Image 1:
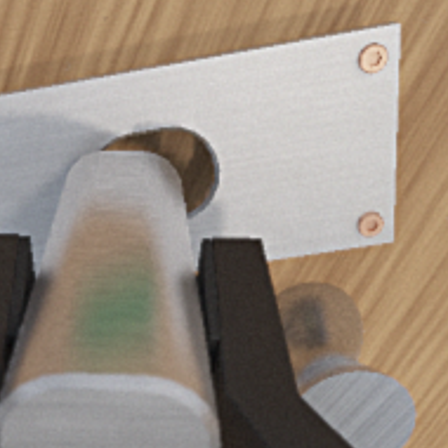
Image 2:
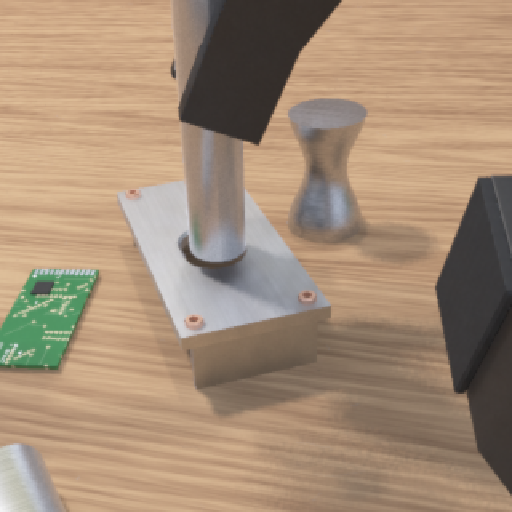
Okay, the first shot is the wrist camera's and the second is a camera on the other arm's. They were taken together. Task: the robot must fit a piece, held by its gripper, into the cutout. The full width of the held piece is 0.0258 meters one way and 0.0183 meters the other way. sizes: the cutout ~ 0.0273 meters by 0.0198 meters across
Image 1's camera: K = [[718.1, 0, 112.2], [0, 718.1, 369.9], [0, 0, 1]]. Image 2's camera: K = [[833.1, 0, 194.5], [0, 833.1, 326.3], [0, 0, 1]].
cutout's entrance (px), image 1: (154, 179)
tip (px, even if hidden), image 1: (123, 191)
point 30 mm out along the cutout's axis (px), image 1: (159, 226)
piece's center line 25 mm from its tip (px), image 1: (120, 232)
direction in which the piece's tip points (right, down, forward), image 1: [0.03, -0.53, 0.85]
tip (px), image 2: (217, 243)
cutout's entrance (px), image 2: (211, 246)
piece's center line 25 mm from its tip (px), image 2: (213, 175)
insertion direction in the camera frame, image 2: [0.07, 0.81, 0.58]
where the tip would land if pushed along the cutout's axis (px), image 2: (217, 256)
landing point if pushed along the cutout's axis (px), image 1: (123, 184)
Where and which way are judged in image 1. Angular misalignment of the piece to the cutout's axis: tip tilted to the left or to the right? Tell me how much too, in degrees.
1 deg right
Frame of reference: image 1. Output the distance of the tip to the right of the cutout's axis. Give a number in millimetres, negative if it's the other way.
-7.0
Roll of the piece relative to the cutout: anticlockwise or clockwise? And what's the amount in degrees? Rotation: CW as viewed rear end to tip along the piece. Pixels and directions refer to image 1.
10 deg clockwise
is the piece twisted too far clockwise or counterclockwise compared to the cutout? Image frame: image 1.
clockwise
